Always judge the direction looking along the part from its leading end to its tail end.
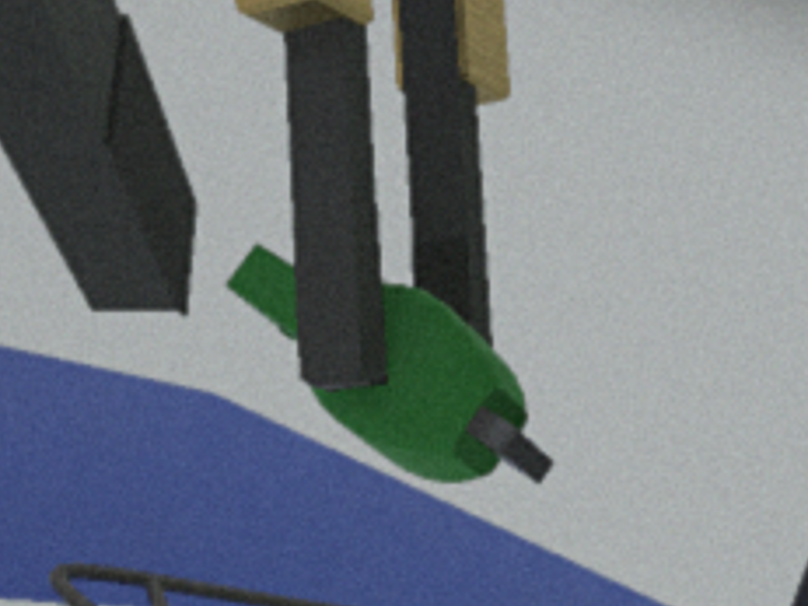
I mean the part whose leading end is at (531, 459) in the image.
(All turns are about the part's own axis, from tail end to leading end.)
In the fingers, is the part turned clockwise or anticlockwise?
clockwise

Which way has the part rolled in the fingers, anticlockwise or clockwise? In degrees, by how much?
clockwise, 15 degrees
